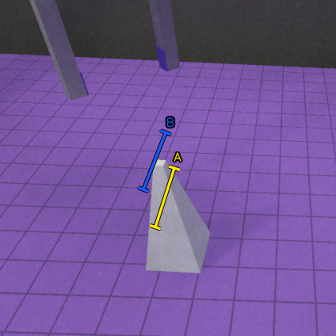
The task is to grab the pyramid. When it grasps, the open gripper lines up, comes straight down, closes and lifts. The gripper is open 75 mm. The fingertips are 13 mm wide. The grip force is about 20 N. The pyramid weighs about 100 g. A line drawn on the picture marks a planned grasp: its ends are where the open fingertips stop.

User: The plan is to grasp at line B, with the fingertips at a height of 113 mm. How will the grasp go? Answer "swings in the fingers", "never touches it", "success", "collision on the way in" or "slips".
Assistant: never touches it
